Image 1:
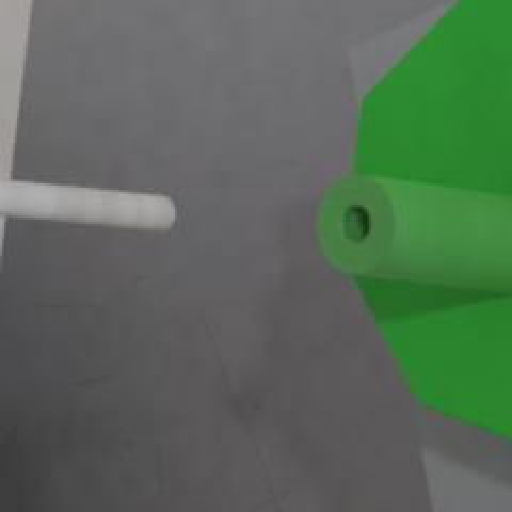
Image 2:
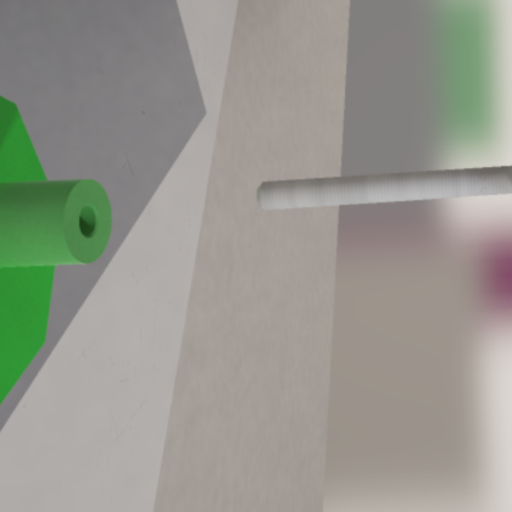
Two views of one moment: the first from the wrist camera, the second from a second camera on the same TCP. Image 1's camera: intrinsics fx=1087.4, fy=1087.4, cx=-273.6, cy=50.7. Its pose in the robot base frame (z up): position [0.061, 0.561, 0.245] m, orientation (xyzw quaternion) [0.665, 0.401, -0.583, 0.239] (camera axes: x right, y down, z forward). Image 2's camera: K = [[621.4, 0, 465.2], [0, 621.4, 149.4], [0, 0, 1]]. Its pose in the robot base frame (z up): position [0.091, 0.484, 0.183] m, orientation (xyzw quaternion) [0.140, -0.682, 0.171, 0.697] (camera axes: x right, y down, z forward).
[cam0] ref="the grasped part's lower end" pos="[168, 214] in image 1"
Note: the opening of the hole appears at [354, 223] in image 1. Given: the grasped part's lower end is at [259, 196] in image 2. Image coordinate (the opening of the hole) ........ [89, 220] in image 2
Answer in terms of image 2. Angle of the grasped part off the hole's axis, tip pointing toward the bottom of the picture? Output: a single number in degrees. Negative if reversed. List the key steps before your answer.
Tip at [259, 196]
30 mm back along its center line: [432, 184]
If it were straight, that would be at [432, 189]
The difference has a component of 4.2 px toward the top of the picture
At about 5.76 px/mm, that's 4.2 / 5.76 = 0.7 mm
Its back end leans asin(0.7 / 30) = 1° that way, so its tip points toward the bottom of the picture
Answer: 1
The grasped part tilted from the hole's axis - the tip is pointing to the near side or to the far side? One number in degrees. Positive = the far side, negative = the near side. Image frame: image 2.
1
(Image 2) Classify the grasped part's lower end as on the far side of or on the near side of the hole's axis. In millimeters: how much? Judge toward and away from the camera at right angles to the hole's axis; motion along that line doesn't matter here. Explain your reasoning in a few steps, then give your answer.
Image 2: tip at [259, 196], hole at [89, 220]
Image 1: tip at [168, 214], hole at [354, 223]
Let g be the gap along the axis, d the offset away from image 2's camera, and s the offset downward in image 2
s ≈ -3.0 mm
In image 2 it looks 25.1 mm out along the axis: 0.87 g + 0.49 d + 0.01 s = 25.1
In image 1 it looks 2.2 mm across the axis (down is positive): -0.6 d - 0.8 s = 2.2
Solving: g = 28.7 mm, d = 0.3 mm
Answer: Far side, 0.3 mm
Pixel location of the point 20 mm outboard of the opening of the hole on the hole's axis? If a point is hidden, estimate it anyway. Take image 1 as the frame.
[233, 207]
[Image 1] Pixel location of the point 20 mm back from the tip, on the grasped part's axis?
[39, 201]
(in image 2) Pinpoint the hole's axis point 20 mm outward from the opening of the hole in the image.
[207, 215]
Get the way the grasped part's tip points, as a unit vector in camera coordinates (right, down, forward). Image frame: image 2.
[-1.00, 0.06, -0.01]
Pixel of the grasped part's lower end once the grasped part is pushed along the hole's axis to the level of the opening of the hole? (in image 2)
[90, 203]
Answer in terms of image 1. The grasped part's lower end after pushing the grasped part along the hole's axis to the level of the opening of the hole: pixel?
[341, 237]
